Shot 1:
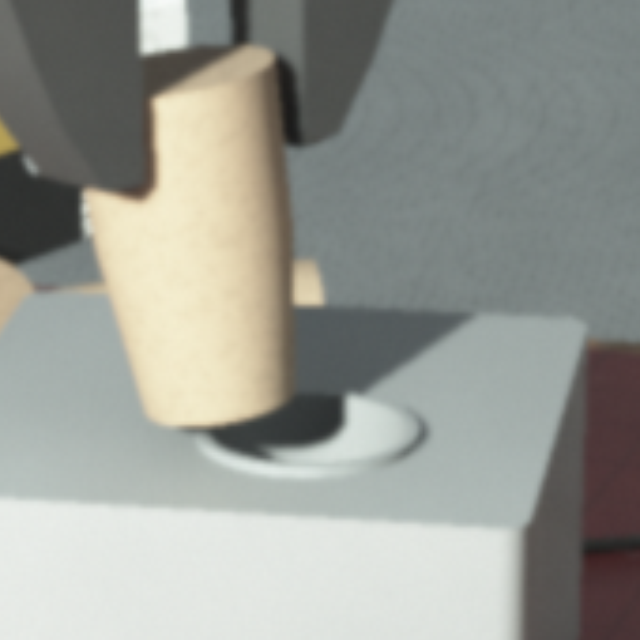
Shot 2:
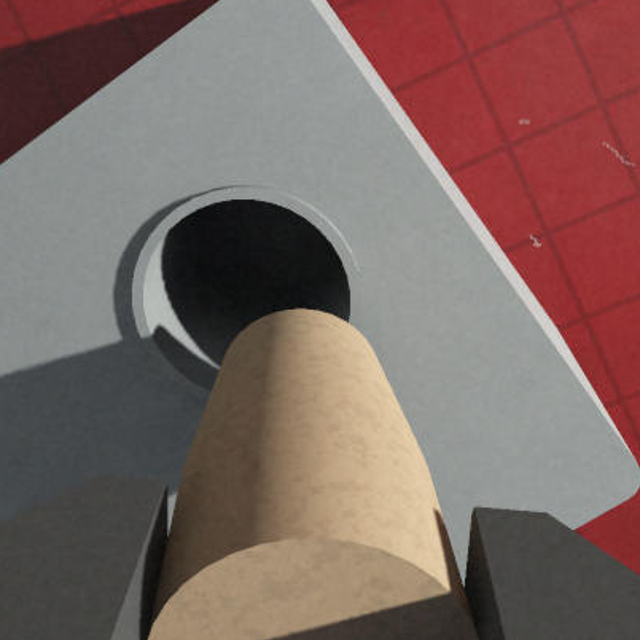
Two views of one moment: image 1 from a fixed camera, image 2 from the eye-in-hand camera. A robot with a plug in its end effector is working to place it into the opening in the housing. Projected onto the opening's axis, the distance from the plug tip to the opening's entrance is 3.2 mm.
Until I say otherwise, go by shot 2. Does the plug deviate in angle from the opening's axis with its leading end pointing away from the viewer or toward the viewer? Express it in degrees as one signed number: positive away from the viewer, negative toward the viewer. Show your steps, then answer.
If it were straight, the plug would be seen about 24° from end-on
It's seen about 31° from end-on
Its rear end leans 31 - 24 = 7° away from the viewer, so its leading end points toward the viewer
So: -7

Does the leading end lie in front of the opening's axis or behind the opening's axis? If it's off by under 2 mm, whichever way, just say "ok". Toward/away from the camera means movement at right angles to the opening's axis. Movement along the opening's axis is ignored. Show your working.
Shot 2: leading end at (300, 380), opening at (245, 301)
Shot 1: leading end at (220, 400), opening at (307, 427)
Let g be the gap along the axis, d the offset away from shot 2's camera, and s the offset to the right in shot 2
s ≈ 8.5 mm
In shot 2 it looks 7.2 mm out along the axis: 0.34 g + 0.93 d - 0.1 s = 7.2
In shot 1 it looks 3.5 mm out along the axis: 0.94 g + 0.29 d - 0.19 s = 3.5
Solving: g = 3.1 mm, d = 7.5 mm
So: Behind

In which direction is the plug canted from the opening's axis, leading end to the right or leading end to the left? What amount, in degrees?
5° left

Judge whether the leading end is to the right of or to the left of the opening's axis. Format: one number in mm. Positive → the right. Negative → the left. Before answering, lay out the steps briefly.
Leading end at (300, 380), opening at (245, 301)
Gap along the axis ≈ 3.2 mm
Pushed straight in, it lands at (301, 370)
Its miss has a component of 68.3 px to the right
Scale that way ≈ 8.0 px/mm
Offset = 68.3 / 8.0 = 8.5 mm
So: 8.5
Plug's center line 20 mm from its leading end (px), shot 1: (197, 252)
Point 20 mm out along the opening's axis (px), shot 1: (307, 280)
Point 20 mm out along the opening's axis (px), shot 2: (225, 364)
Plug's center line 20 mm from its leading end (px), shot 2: (304, 485)
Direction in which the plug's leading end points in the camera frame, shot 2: [0.03, -0.32, 0.95]
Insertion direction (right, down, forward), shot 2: [0.10, -0.20, 0.98]
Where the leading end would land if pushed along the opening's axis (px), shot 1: (220, 423)
